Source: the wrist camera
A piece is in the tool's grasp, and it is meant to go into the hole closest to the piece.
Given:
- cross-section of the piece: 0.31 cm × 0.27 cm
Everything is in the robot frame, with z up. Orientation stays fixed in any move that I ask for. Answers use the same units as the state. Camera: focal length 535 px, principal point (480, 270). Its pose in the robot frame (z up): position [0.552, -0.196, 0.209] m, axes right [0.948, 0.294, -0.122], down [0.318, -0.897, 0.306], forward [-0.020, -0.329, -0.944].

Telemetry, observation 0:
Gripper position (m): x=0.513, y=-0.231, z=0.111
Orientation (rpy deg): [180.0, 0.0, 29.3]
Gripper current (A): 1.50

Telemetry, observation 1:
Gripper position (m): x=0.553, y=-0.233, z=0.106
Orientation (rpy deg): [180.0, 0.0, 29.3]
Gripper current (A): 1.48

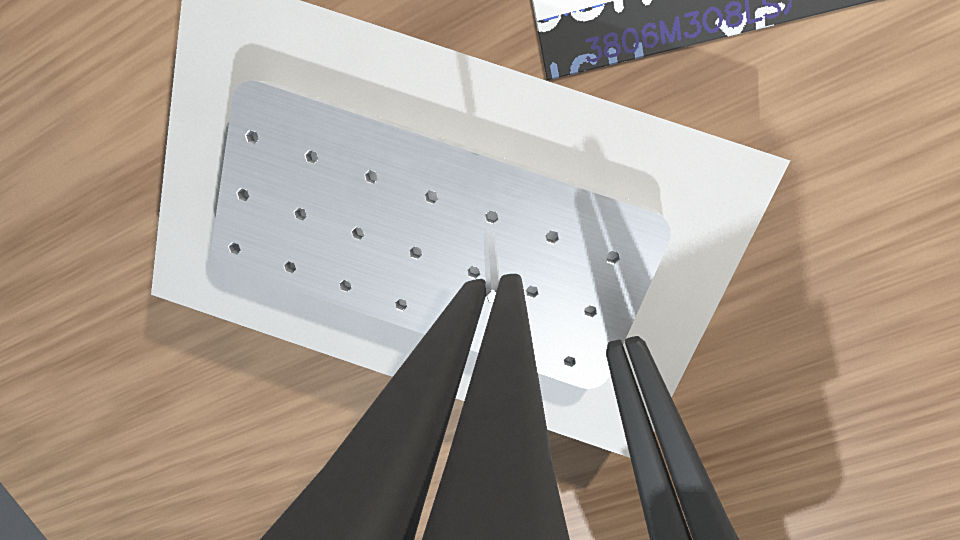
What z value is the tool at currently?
0.106
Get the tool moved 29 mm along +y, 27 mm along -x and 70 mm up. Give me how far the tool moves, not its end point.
x=-0.027, y=0.029, z=0.070
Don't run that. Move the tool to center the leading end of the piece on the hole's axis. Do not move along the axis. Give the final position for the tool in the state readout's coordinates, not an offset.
x=0.552, y=-0.232, z=0.106
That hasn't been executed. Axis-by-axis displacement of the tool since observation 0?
x=0.040, y=-0.002, z=-0.005
